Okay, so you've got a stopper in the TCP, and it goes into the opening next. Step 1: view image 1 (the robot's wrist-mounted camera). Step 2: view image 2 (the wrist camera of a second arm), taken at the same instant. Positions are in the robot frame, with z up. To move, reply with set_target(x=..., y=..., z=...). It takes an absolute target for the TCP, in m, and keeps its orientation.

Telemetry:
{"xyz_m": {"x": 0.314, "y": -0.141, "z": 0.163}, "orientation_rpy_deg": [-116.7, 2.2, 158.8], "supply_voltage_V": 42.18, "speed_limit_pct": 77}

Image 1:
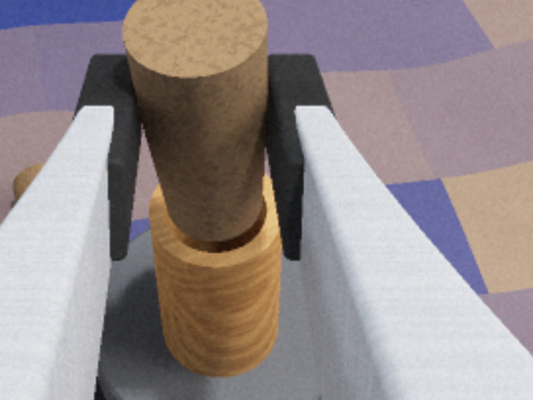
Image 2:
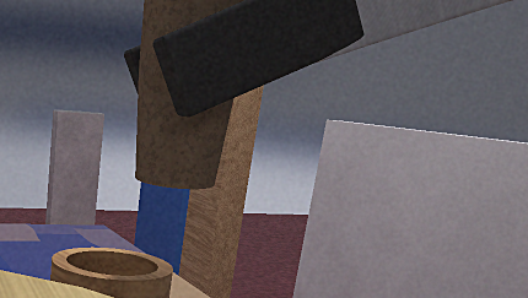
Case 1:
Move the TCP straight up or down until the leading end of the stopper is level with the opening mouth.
set_target(x=0.314, y=-0.141, z=0.144)
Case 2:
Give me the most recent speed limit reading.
77%
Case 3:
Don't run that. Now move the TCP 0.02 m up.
set_target(x=0.314, y=-0.141, z=0.183)
